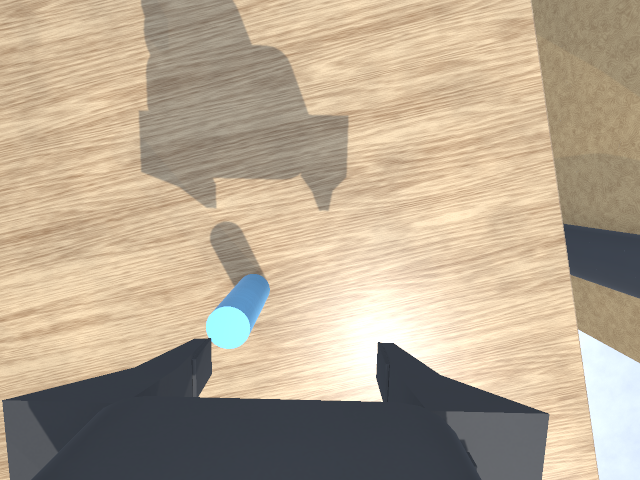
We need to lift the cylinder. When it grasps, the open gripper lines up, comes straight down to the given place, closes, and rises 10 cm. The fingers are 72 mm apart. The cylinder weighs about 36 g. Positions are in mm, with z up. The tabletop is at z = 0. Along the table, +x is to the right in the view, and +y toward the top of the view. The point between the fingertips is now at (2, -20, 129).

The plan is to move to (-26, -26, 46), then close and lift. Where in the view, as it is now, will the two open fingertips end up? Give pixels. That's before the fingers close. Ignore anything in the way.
(207, 308) and (316, 311)

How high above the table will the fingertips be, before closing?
46 mm

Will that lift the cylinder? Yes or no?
Yes
